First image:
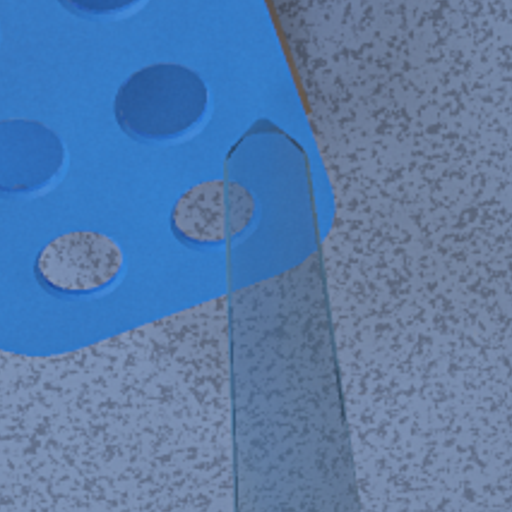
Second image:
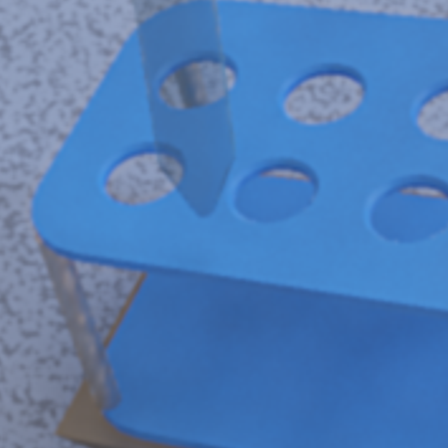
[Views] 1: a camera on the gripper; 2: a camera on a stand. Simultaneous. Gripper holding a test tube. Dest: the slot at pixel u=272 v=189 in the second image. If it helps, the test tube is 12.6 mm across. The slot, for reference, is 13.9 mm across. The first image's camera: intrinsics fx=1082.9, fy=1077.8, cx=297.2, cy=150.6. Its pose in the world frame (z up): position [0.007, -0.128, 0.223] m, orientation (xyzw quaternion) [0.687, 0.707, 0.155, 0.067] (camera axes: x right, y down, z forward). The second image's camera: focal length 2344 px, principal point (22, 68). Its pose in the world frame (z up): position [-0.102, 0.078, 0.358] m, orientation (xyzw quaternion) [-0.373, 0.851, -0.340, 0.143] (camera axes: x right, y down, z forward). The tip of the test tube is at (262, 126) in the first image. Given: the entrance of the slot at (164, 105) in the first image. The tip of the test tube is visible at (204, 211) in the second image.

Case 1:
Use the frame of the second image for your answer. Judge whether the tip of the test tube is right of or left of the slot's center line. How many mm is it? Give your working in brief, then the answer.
Leading end at (204, 211), slot at (272, 189)
Gap along the axis ≈ 7.0 mm
Pushed straight in, it lands at (213, 241)
Its miss has a component of 70.6 px left
Scale that way ≈ 6.05 px/mm
Offset = 70.6 / 6.05 = 11.7 mm
=> 11.7 mm left
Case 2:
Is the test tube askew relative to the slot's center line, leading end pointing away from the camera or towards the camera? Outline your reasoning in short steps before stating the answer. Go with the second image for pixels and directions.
If it were straight, the test tube would be seen about 47° from end-on
It's seen about 52° from end-on
Its back end leans 52 - 47 = 5° away from the camera, so its leading end points towards the camera
=> towards
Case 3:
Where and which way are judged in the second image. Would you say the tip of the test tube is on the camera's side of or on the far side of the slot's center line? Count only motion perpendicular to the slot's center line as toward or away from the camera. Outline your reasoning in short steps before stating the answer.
The second image: leading end at (204, 211), slot at (272, 189)
The first image: leading end at (262, 126), slot at (164, 105)
Let g be the gap along the axis, d the offset away from the second image's camera, and s the offset to the right in the second image
s ≈ -11.7 mm
In the second image it looks -0.6 mm out along the axis: 0.74 g + 0.67 d + 0.01 s = -0.6
In the first image it looks 14.0 mm across the axis (right is positive): -0.73 d - 0.68 s = 14.0
Solving: g = 6.8 mm, d = -8.3 mm
=> camera's side
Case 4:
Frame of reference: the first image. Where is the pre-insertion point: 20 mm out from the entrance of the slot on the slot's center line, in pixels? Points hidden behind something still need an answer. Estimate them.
(180, 179)
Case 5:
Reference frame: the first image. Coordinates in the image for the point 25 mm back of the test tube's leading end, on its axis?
(271, 225)
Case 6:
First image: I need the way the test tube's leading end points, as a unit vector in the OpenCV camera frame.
[-0.07, -0.56, 0.83]
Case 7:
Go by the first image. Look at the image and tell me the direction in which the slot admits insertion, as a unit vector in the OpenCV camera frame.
[-0.21, -0.56, 0.80]
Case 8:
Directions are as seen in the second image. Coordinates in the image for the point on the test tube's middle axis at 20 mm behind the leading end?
(190, 111)
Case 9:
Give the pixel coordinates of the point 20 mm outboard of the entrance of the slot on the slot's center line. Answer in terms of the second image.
(248, 101)
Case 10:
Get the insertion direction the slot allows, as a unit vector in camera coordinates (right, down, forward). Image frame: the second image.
[0.26, 0.75, 0.61]
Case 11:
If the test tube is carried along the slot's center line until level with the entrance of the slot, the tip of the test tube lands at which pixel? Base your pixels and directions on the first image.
(254, 103)
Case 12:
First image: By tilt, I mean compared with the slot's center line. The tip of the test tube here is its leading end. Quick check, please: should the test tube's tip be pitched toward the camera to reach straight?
Yes
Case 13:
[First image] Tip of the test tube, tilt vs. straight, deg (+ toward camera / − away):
-2°
